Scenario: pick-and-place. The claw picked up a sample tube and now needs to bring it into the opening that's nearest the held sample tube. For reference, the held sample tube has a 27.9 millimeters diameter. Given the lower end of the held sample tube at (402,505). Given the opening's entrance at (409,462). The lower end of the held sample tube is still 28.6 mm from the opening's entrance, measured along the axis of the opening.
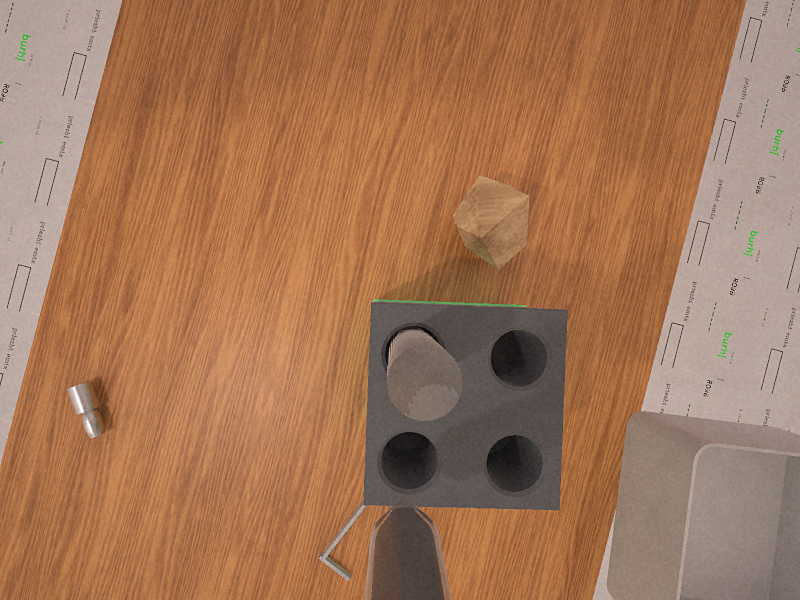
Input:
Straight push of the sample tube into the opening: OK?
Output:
Not yet. Move the sample tube 5.2 mm right and 7.3 mm toward the camera. Then push it straight in.
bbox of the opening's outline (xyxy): [380, 433, 438, 490]
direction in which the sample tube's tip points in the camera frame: [-0.02, -0.01, 1.00]
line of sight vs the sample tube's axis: 30°
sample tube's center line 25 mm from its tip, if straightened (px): (404,541)
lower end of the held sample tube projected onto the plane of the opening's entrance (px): (401,476)
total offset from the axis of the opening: 9.0 mm
